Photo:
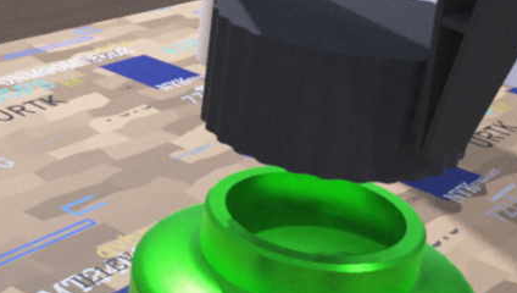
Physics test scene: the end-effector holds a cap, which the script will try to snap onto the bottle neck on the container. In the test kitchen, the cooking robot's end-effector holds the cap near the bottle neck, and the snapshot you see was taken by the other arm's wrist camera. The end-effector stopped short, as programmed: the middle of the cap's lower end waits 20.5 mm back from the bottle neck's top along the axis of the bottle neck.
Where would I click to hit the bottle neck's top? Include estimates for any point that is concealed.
(315,210)
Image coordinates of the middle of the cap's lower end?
(330,127)
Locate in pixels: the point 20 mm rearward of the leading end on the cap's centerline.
(346,37)
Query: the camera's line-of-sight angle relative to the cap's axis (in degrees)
69.4°
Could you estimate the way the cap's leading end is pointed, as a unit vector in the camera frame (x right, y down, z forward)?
[-0.08, 0.89, 0.46]
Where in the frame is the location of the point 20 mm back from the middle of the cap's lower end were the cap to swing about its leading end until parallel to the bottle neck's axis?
(346,37)
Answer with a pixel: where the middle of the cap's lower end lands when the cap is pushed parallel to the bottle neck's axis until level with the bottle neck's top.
(315,210)
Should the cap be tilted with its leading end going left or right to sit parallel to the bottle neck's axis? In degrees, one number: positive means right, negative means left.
-0.2
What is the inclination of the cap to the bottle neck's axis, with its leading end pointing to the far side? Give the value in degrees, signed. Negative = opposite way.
-0.2
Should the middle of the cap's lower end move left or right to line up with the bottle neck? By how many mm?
0.0 mm
